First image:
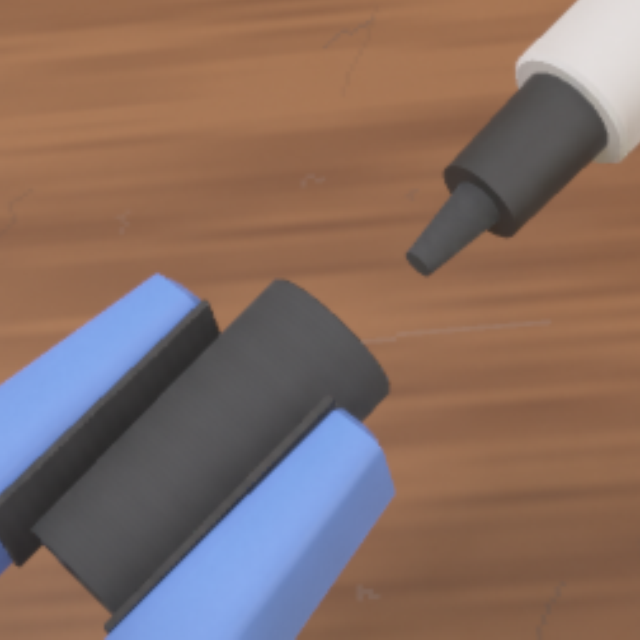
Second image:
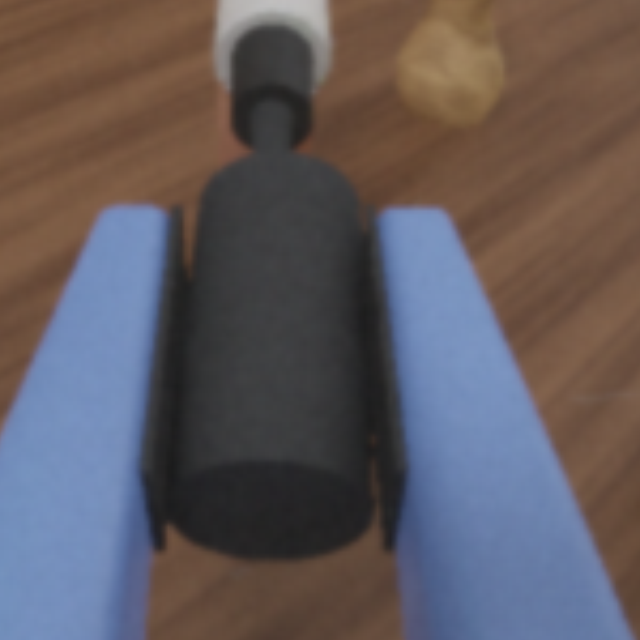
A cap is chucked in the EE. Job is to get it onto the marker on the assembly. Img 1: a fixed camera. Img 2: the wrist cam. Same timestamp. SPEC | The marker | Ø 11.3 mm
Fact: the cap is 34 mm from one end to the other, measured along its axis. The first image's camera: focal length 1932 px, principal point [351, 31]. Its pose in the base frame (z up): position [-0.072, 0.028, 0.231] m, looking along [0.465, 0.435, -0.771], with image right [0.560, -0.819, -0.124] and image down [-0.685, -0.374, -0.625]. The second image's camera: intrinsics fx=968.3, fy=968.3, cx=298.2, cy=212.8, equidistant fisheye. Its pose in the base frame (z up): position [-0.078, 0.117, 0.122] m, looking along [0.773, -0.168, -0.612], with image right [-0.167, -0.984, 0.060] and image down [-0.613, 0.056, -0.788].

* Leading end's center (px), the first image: [333, 334]
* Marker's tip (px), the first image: [417, 264]
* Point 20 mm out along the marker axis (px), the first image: [286, 398]
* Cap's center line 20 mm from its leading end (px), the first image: [192, 482]
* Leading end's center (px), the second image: [279, 211]
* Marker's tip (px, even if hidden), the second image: [271, 167]
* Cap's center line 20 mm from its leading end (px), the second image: [273, 372]
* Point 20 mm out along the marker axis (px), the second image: [270, 288]
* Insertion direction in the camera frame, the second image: [-0.02, -0.61, 0.79]
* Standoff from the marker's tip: 13.0 mm
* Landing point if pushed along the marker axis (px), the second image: [279, 138]
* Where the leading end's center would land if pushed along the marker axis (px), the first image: [419, 247]
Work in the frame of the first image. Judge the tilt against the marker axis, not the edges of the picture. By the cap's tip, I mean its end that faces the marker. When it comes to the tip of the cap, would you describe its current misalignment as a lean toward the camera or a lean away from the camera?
Toward
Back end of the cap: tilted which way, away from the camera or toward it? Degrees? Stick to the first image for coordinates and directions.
Away from the camera, 5°
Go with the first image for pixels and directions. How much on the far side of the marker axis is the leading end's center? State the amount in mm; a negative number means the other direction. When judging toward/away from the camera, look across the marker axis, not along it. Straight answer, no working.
-3.8
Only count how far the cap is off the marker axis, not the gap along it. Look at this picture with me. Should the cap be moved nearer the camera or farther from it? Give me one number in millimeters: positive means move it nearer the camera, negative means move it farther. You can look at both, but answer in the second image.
-3.9 mm
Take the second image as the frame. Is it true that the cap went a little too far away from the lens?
No
